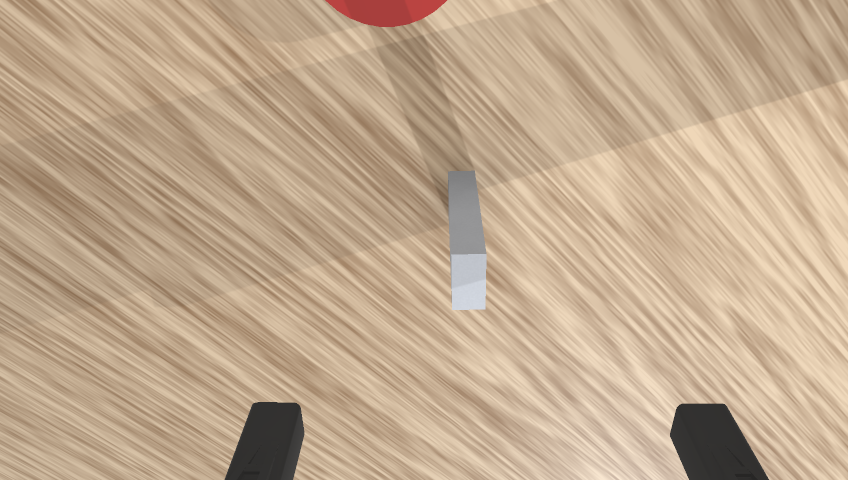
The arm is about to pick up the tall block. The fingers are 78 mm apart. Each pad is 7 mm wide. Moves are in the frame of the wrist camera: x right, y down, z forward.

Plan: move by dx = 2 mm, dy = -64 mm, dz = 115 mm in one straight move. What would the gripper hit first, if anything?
Nothing

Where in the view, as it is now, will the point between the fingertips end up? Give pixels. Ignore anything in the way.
(463, 176)

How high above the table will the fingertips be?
31 mm

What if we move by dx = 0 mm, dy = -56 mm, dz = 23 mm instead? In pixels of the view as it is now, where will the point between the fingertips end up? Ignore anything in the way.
(477, 166)

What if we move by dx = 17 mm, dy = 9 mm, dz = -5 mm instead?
(572, 469)
